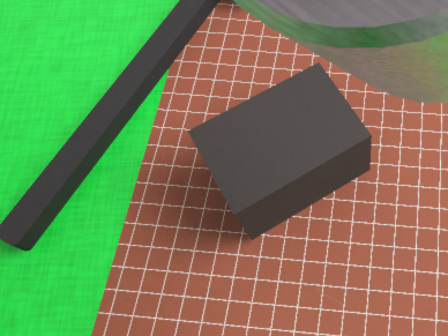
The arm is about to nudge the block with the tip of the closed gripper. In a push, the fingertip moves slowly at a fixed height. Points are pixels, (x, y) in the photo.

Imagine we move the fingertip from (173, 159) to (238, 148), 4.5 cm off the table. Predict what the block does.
It slides along with almost no turn.
